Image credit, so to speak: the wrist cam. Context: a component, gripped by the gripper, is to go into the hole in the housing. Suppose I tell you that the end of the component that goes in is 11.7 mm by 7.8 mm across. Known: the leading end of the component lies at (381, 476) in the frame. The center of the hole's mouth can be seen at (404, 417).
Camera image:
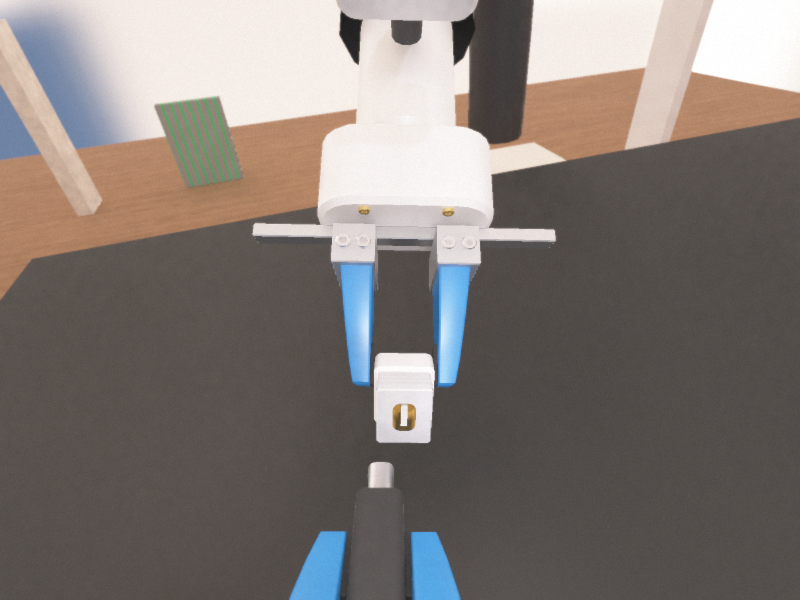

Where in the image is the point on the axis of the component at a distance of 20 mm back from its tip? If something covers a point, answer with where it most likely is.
(378, 535)
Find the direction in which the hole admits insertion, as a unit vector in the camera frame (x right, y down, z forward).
[-0.01, -0.40, 0.92]
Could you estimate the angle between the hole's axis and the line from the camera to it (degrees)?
39
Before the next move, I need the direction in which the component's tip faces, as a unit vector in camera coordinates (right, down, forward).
[-0.01, -0.40, 0.92]
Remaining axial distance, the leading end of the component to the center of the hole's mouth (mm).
27.7 mm
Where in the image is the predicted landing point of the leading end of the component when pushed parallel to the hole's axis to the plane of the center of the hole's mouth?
(383, 417)
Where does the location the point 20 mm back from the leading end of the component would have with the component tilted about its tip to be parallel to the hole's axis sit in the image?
(378, 535)
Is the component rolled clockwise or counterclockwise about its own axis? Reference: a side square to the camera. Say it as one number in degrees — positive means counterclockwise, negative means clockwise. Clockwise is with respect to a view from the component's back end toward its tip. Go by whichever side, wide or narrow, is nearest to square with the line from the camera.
1
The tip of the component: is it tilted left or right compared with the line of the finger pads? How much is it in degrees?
0 deg
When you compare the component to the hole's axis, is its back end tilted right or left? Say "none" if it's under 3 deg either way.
none
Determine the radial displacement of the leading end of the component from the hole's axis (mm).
7.6
